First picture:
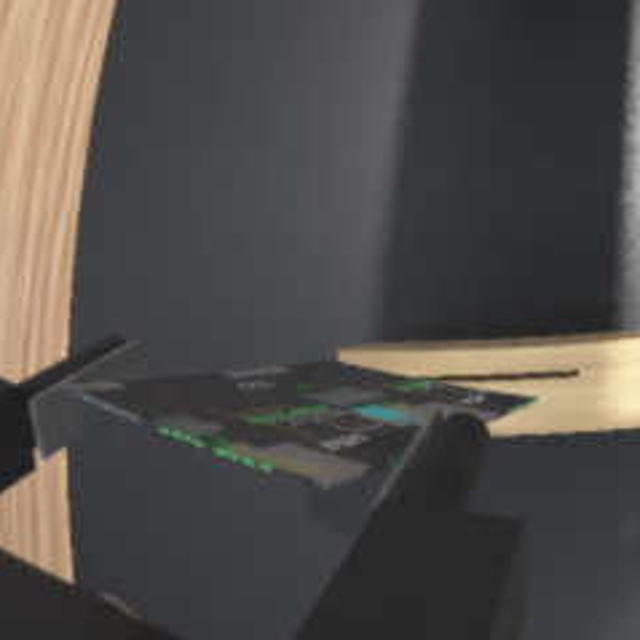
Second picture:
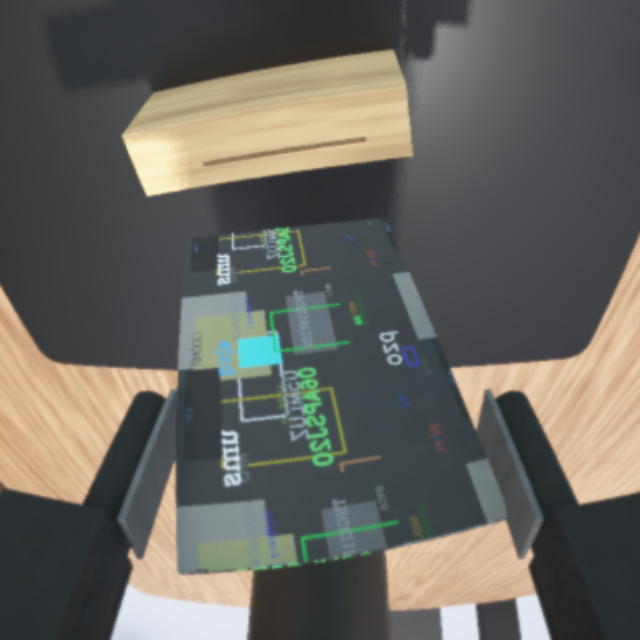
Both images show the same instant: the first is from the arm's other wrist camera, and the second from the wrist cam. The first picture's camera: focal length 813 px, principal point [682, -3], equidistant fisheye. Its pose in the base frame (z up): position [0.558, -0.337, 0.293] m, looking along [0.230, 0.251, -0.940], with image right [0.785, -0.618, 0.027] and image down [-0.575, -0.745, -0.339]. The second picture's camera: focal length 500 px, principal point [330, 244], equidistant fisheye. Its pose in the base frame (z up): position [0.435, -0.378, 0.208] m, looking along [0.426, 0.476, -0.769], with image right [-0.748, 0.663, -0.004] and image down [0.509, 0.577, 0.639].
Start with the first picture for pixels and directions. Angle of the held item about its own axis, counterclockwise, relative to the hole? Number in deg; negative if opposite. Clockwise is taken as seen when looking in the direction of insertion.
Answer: -9
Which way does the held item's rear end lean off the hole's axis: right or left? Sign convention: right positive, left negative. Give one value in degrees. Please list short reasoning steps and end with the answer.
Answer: Tip at [429, 381]
50 mm back along its center line: [310, 409]
If it were straight, that would be at [353, 411]
The difference has a component of 45.4 px left
At about 5.15 px/mm, that's 45.4 / 5.15 = 8.8 mm
Its rear end leans asin(8.8 / 50) = 10° that way, so its tip points right
Answer: -10
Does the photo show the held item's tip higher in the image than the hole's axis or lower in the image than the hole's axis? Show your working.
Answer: Tip at [429, 381], hole at [480, 377]
Gap along the axis ≈ 37.1 mm
Pushed straight in, it lands at [465, 366]
Its miss has a component of 10.3 px toward the top of the picture
Scale that way ≈ 3.48 px/mm
Offset = 10.3 / 3.48 = 3.0 mm
Answer: Higher
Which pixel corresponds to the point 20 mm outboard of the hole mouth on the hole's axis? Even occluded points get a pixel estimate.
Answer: [463, 386]
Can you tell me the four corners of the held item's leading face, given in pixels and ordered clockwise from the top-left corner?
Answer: [337, 361], [532, 396], [532, 400], [337, 364]
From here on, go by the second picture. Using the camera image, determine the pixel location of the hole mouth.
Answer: [282, 152]
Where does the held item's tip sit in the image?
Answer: [286, 228]
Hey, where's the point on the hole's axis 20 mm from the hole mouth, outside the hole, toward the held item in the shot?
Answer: [276, 185]
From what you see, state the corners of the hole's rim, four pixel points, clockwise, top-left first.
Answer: [203, 162], [364, 137], [364, 142], [205, 167]
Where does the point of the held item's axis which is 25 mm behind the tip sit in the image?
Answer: [298, 292]
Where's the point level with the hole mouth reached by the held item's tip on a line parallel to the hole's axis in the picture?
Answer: [295, 159]
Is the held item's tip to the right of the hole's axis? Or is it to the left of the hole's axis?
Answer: Right
